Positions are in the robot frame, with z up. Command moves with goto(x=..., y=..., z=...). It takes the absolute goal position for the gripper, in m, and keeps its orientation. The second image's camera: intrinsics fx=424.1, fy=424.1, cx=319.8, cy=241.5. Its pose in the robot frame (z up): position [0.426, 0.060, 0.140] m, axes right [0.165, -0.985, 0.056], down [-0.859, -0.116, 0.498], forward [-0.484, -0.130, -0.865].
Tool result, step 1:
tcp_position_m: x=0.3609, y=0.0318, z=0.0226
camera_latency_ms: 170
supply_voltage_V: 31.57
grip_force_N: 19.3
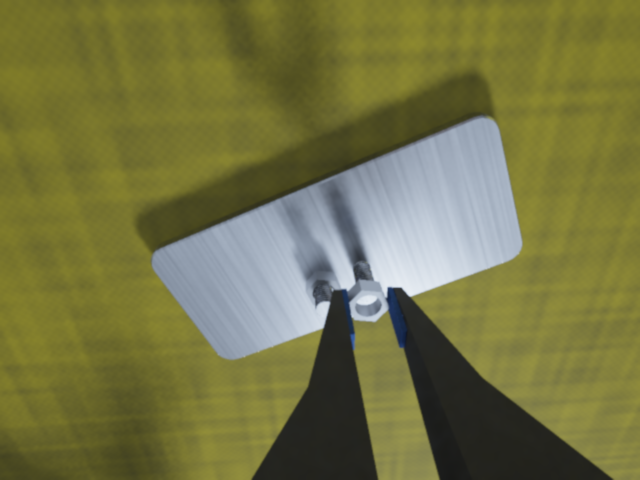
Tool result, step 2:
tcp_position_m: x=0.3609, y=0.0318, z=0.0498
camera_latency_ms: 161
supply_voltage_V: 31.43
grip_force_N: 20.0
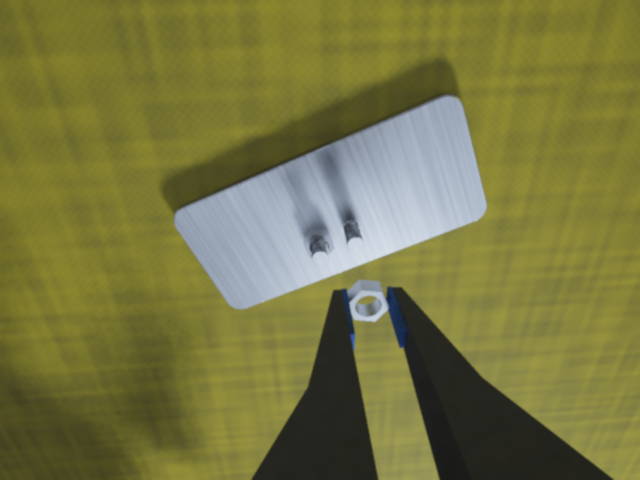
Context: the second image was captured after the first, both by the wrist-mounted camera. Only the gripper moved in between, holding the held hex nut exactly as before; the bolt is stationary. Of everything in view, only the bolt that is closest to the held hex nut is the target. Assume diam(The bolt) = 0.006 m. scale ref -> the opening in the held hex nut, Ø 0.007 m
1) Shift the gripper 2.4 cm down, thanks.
goto(x=0.3609, y=0.0318, z=0.0258)
